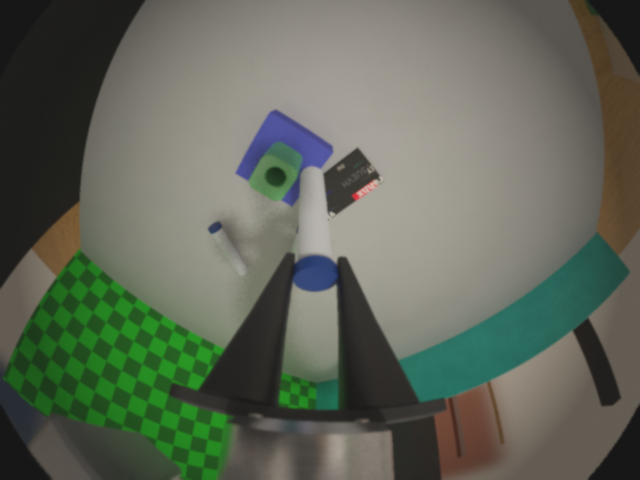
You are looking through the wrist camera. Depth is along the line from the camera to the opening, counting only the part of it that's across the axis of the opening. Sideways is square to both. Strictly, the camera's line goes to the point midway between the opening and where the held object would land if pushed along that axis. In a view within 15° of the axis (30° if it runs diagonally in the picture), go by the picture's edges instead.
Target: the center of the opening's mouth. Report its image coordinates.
x=275, y=177
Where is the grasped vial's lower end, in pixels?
x=311, y=175
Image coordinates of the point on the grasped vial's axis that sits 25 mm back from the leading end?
x=312, y=191
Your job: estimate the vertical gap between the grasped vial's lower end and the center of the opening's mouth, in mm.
13.1
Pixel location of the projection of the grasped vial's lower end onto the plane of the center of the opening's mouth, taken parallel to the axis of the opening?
x=312, y=170
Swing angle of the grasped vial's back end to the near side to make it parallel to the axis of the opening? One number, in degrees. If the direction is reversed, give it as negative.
6
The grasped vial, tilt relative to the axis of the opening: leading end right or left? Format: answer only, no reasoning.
Left
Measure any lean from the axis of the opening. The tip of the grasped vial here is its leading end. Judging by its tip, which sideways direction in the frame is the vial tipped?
Left
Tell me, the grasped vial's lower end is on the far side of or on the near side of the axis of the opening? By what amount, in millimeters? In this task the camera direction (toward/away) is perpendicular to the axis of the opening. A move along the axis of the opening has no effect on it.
18.7 mm to the near side
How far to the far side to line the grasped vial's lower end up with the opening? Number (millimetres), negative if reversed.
18.7
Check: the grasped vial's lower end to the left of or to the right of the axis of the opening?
Right
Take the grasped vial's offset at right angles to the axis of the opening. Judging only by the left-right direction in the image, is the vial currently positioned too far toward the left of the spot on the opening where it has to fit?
No
